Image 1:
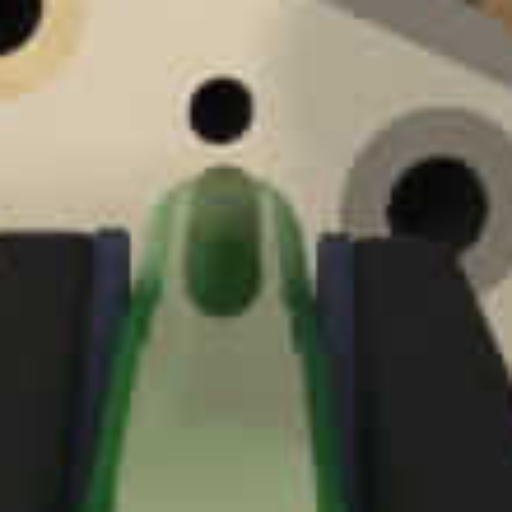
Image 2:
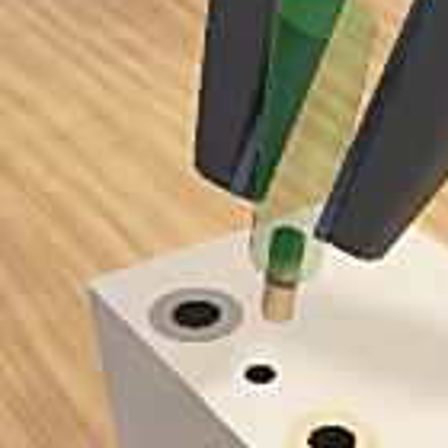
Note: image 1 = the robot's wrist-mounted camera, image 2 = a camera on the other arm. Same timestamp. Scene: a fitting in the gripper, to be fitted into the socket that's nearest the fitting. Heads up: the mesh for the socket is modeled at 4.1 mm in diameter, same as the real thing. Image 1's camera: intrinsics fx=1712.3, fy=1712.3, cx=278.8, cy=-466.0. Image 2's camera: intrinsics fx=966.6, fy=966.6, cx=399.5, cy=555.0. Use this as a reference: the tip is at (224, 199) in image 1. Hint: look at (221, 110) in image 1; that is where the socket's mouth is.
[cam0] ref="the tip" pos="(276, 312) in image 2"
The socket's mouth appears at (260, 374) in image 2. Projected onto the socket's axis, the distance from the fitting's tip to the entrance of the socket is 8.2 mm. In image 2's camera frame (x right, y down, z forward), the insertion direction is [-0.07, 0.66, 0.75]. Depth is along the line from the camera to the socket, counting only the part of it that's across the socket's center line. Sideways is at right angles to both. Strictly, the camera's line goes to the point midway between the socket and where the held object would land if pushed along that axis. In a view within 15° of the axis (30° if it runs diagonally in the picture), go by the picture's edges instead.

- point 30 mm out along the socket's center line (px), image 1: (341, 325)
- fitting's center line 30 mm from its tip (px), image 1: (216, 476)
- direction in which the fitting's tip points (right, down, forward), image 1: [-0.02, 0.04, 1.00]
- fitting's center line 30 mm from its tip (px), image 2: (317, 72)
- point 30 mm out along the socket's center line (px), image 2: (249, 140)
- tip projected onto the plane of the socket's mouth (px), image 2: (277, 367)
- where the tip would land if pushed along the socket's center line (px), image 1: (201, 150)

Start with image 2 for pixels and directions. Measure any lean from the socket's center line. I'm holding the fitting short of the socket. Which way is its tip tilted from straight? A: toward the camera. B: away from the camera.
B

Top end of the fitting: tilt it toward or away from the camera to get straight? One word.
away

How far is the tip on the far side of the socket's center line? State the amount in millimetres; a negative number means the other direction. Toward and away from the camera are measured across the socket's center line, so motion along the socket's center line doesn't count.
1

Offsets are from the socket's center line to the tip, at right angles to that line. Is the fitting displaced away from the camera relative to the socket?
Yes

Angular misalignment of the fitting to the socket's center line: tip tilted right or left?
left

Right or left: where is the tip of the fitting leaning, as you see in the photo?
left

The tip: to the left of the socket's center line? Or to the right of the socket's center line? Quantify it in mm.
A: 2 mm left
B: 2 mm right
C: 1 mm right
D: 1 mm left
B

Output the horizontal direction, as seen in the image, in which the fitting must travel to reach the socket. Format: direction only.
left

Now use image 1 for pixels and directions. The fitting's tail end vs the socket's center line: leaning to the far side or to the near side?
near side
